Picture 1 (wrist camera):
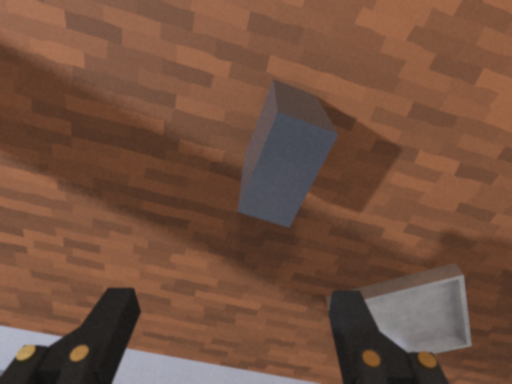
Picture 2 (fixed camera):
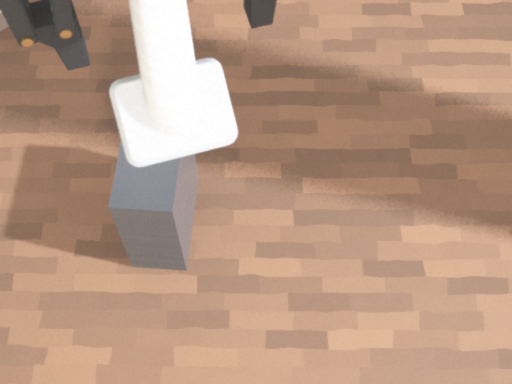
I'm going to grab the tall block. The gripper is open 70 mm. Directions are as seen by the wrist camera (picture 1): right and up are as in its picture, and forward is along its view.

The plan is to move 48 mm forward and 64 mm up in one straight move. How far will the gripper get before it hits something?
About 67 mm

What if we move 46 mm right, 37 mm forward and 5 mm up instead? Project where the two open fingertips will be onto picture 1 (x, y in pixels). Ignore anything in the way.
(260, 262) and (406, 264)

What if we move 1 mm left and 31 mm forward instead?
(160, 277) and (311, 279)

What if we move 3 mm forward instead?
(141, 297) and (328, 300)

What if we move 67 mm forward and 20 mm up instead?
(181, 225) and (302, 226)
